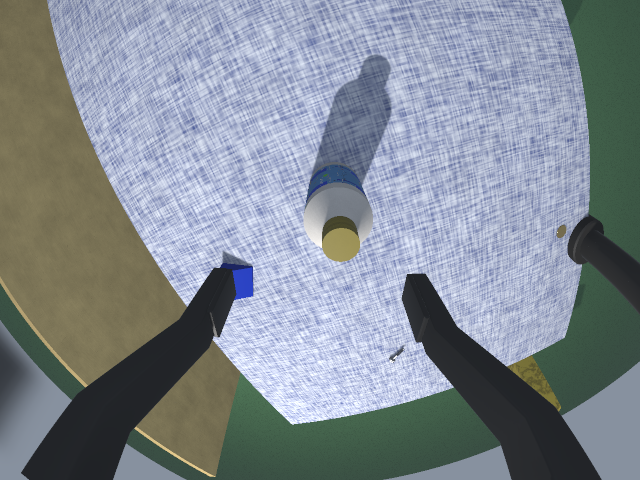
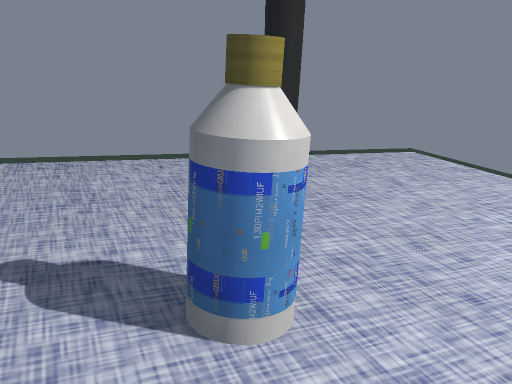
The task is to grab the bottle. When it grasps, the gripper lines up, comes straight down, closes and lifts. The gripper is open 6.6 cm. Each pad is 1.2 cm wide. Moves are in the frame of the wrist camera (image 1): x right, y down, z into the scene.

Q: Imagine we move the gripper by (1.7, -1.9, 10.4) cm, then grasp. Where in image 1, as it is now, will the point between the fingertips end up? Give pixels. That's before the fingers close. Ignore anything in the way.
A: (343, 236)

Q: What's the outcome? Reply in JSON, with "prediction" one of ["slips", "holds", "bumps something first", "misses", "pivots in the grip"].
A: {"prediction": "holds"}

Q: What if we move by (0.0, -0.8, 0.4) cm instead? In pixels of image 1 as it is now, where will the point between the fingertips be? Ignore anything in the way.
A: (319, 264)

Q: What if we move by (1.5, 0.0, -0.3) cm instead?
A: (358, 286)
